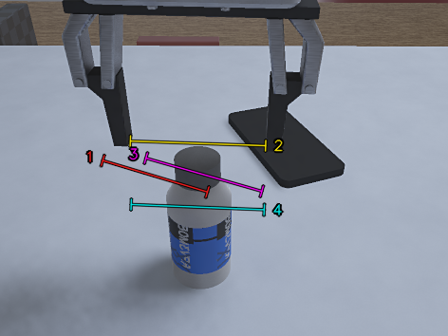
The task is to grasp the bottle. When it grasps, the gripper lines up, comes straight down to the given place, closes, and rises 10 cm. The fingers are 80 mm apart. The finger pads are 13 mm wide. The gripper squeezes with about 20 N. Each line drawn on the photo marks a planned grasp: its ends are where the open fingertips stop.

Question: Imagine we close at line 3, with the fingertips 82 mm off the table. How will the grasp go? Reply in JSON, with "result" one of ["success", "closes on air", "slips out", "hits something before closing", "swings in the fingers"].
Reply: {"result": "success"}
